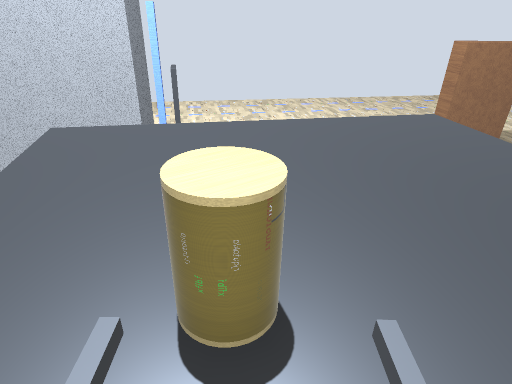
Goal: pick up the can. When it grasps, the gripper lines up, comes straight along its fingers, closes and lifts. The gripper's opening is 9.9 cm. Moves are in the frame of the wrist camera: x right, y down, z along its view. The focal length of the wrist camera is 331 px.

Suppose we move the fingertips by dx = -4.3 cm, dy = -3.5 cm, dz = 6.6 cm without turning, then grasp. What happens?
A finger hits the can on the way in.
